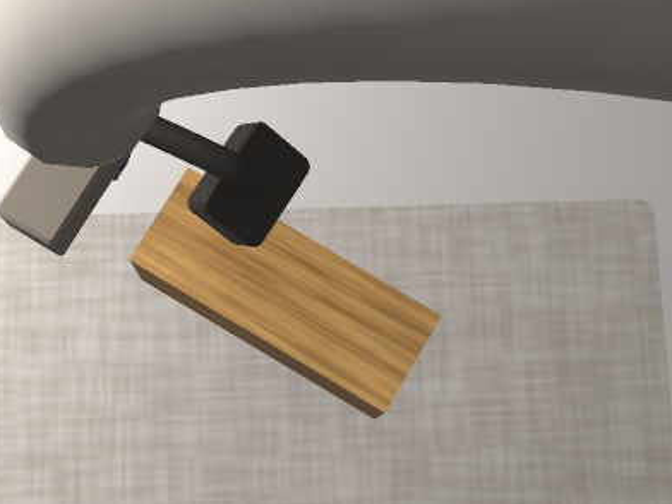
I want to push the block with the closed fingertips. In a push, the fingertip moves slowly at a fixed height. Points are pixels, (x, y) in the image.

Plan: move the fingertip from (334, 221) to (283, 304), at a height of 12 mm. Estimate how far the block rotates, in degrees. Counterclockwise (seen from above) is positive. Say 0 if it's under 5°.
0
